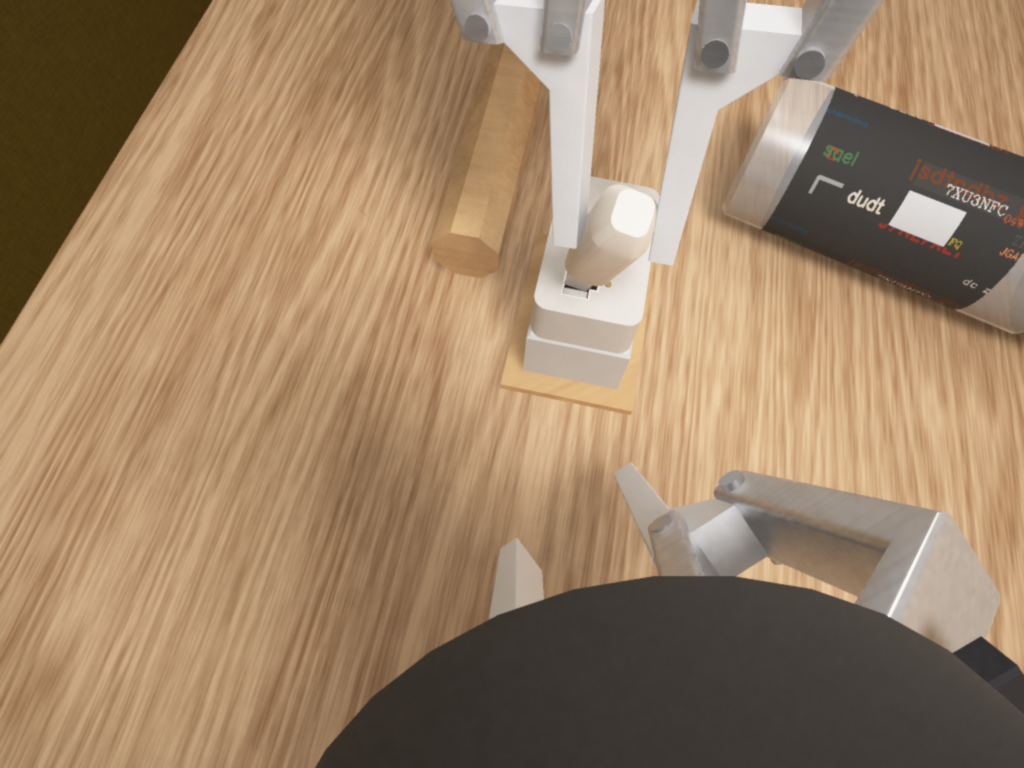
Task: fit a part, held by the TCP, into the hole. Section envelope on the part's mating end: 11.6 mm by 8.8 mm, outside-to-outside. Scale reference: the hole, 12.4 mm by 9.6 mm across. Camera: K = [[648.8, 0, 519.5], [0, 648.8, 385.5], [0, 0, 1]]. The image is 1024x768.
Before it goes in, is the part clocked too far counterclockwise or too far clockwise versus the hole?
clockwise
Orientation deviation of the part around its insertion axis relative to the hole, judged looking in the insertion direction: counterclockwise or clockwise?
clockwise
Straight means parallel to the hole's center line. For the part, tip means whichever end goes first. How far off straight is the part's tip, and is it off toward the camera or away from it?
21.3°, away from the camera
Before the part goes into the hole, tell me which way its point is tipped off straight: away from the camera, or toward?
Away
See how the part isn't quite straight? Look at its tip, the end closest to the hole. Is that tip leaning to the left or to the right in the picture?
Left
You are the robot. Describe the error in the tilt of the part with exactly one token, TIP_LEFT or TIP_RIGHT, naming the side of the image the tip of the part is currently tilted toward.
TIP_LEFT
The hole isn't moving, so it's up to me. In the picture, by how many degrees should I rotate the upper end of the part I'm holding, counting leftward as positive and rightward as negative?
8.8°
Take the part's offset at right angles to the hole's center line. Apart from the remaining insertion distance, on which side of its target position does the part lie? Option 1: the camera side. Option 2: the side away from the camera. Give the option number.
2
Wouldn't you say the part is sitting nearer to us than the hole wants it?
No
